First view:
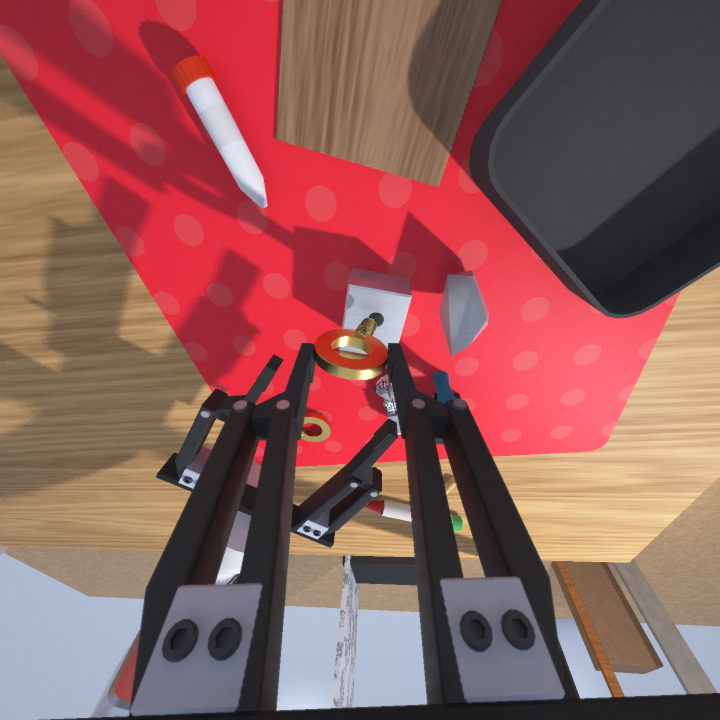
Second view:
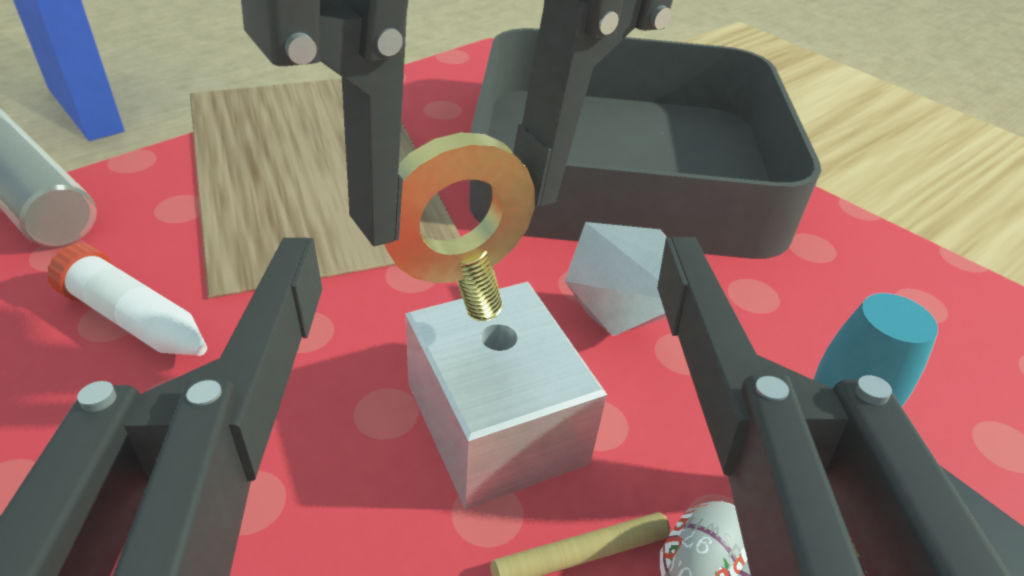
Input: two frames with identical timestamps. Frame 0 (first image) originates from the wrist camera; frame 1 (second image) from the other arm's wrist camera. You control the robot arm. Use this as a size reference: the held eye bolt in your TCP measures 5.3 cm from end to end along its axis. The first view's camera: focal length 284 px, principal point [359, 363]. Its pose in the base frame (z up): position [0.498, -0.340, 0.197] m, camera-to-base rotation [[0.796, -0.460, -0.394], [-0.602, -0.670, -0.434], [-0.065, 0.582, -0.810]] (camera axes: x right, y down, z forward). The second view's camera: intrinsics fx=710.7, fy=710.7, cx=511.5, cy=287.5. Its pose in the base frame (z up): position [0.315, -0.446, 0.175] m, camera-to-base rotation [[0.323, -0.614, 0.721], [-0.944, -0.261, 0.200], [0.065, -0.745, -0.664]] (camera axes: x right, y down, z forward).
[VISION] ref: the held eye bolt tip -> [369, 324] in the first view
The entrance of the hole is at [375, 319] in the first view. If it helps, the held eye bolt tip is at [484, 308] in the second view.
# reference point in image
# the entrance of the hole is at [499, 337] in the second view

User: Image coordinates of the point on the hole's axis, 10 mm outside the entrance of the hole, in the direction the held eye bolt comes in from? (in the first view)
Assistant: [375, 327]
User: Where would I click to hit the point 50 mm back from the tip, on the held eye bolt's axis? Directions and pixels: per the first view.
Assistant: [340, 368]
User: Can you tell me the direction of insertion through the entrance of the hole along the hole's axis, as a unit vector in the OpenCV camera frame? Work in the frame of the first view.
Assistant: [0.06, -0.58, 0.81]
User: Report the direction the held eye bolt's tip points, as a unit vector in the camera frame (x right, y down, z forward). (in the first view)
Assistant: [0.29, -0.51, 0.81]
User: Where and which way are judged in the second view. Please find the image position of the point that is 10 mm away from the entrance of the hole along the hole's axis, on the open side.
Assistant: [501, 311]
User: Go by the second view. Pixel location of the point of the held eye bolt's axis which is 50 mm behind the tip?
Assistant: [442, 156]
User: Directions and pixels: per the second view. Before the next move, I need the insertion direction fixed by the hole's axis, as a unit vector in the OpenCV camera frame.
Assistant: [-0.07, 0.75, 0.66]
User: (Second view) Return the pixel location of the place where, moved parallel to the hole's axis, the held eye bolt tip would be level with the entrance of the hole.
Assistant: [483, 337]
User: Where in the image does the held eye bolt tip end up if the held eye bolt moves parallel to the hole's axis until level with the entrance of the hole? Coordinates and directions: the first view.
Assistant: [369, 316]
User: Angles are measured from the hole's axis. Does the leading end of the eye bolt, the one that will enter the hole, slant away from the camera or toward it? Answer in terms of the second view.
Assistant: away
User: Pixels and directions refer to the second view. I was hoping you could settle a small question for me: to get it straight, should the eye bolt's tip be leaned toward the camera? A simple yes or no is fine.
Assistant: Yes
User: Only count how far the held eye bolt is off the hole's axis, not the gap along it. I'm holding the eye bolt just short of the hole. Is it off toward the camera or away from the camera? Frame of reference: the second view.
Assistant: It's off toward the camera.
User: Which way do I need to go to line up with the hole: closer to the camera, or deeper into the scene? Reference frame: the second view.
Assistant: Deeper into the scene.
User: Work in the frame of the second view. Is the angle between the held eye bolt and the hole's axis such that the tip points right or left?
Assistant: right
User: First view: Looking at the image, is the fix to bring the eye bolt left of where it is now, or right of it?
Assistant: The fix is to bring it right.
